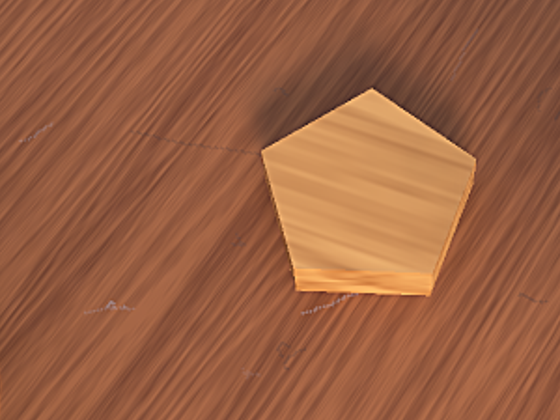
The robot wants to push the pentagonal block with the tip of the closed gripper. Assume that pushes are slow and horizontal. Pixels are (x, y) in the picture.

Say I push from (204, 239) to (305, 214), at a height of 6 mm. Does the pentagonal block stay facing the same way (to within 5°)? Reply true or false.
true
